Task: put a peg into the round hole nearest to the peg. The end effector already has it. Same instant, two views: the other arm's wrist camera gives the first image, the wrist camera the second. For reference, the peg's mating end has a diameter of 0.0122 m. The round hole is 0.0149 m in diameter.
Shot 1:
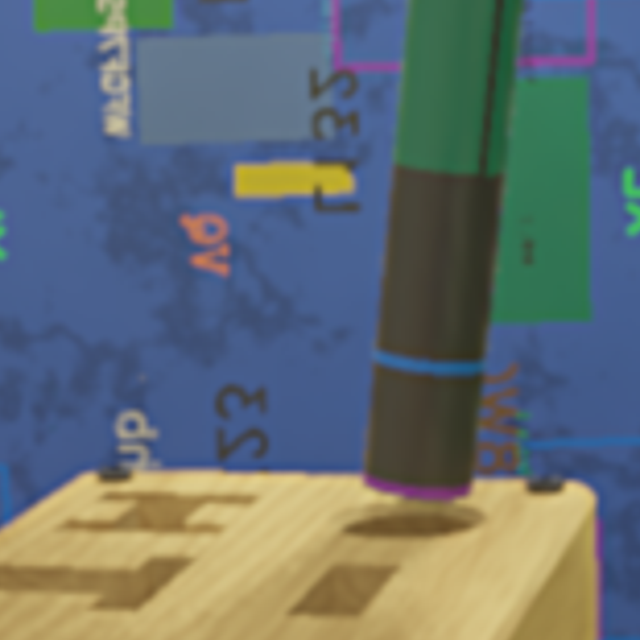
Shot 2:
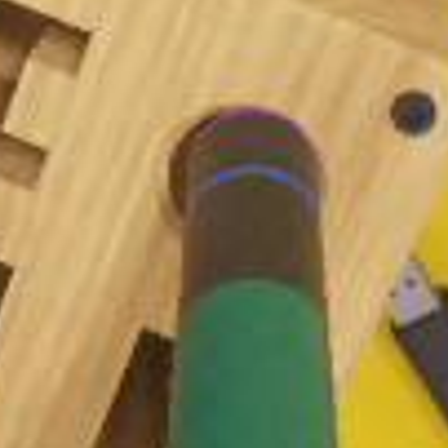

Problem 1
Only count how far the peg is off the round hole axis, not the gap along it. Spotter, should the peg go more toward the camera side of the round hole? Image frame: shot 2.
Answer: No
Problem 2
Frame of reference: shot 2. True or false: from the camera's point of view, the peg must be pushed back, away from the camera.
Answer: True
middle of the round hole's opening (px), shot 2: (240, 186)
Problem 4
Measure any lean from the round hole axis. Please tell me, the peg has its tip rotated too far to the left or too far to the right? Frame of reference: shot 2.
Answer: Too far to the left.
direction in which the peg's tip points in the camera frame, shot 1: [-0.09, 0.97, 0.20]
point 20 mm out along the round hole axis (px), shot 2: (210, 278)
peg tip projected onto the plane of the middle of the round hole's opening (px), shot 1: (417, 511)
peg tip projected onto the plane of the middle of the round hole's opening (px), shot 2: (256, 155)
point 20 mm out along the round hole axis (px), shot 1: (402, 335)
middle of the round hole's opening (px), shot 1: (408, 519)
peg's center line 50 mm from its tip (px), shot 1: (463, 23)
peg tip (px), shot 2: (252, 166)
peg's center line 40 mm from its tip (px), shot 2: (252, 382)
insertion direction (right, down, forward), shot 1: [0.03, 0.98, 0.21]
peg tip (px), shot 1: (417, 487)
